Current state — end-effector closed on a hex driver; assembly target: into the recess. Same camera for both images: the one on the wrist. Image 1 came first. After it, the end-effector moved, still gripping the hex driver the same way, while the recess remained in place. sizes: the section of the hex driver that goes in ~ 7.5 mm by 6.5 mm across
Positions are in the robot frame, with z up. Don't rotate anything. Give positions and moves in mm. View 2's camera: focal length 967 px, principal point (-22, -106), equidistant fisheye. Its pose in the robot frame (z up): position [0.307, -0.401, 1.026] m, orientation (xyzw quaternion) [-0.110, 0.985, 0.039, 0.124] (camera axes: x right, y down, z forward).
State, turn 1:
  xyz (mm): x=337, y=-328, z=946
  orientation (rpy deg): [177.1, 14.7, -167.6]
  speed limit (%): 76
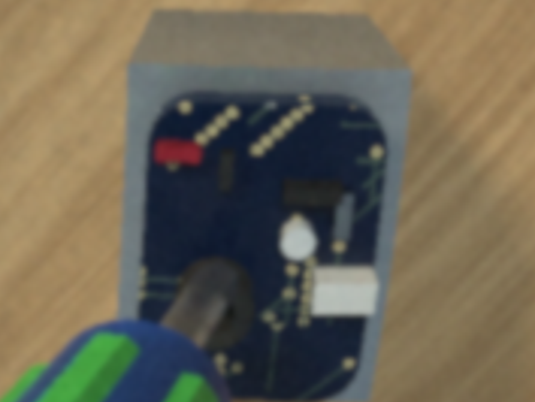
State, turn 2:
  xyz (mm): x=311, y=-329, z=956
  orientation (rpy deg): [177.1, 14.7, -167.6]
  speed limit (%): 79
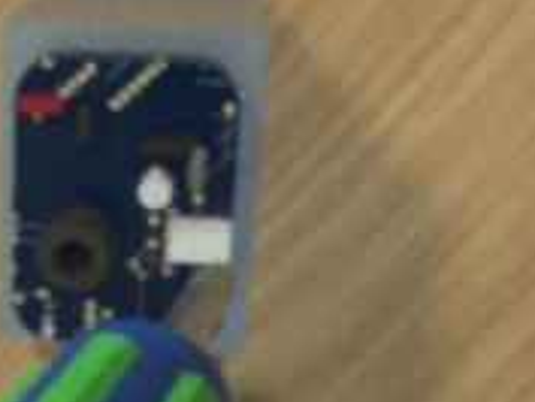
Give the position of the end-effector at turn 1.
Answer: x=337, y=-328, z=946

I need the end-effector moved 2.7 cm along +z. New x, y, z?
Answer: x=311, y=-329, z=983
